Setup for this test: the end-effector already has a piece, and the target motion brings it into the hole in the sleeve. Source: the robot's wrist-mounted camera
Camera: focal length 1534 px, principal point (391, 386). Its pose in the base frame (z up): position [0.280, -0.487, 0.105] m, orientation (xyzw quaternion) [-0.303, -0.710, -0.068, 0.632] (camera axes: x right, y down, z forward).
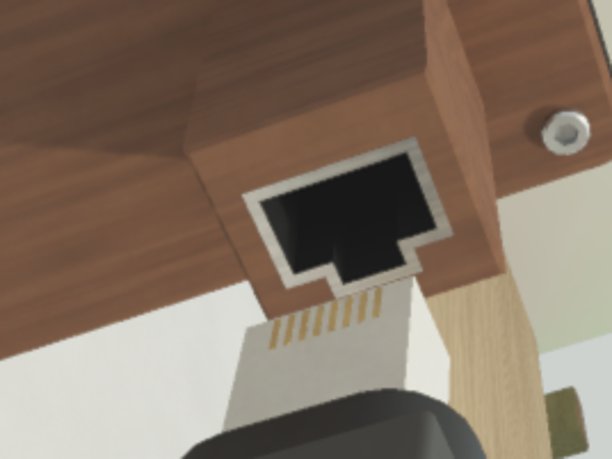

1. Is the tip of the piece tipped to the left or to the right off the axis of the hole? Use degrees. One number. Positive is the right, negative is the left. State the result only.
+3
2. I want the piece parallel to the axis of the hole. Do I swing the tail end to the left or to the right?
right
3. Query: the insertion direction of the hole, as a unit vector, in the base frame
[-1.00, -0.08, 0.00]
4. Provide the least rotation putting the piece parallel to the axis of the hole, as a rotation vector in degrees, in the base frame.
[0, -3, 2]
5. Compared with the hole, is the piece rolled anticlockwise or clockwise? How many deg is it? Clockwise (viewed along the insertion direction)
anticlockwise, 1°
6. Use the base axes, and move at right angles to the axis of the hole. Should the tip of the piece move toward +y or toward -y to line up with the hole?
+y
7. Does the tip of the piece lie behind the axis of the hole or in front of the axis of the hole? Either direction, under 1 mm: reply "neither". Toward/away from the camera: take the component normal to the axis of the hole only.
in front
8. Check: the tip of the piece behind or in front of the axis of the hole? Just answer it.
in front
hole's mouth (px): (348, 214)
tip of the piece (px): (348, 340)
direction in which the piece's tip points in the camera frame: [0.05, -0.57, 0.82]
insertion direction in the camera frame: [-0.01, -0.58, 0.82]
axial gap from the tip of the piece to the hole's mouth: 20 mm
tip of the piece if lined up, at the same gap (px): (344, 363)
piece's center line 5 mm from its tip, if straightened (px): (347, 385)
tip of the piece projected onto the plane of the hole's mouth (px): (352, 194)
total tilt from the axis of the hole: 3°
